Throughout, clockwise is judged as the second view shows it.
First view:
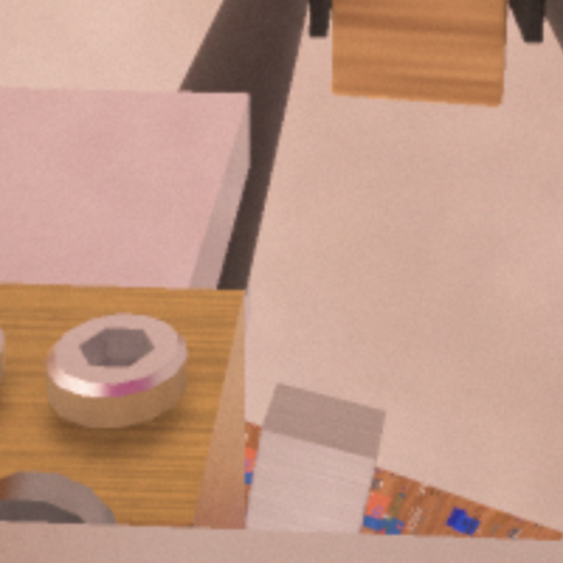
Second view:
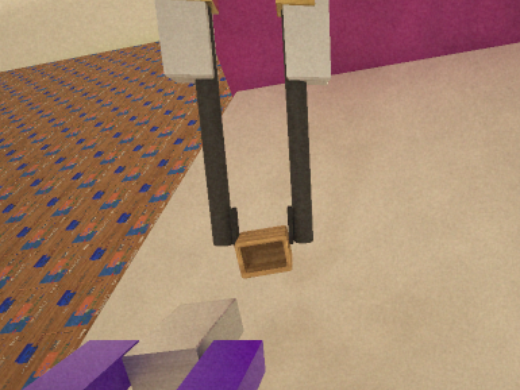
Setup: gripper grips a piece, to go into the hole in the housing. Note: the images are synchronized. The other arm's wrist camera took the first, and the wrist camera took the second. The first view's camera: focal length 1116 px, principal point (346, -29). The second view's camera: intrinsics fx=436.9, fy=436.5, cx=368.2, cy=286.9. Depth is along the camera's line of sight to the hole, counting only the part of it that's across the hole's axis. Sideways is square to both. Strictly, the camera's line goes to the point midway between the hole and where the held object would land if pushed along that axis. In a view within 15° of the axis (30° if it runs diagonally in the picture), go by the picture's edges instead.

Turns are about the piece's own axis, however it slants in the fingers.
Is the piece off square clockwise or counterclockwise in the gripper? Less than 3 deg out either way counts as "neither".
Counterclockwise

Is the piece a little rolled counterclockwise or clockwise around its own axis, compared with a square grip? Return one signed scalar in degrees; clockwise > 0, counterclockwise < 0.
-7

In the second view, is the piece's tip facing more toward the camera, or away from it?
Away
